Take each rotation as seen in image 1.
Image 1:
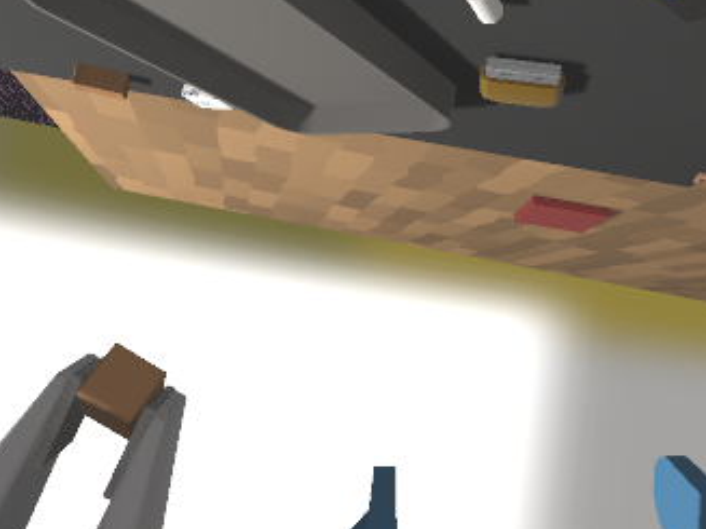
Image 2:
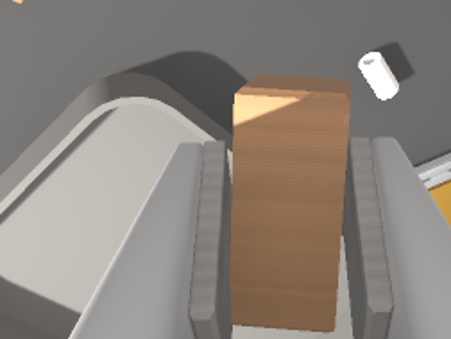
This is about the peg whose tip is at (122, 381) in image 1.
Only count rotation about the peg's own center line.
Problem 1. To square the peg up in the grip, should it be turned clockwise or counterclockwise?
counterclockwise

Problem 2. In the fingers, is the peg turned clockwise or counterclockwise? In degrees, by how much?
6° clockwise

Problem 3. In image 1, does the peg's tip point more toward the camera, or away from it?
toward
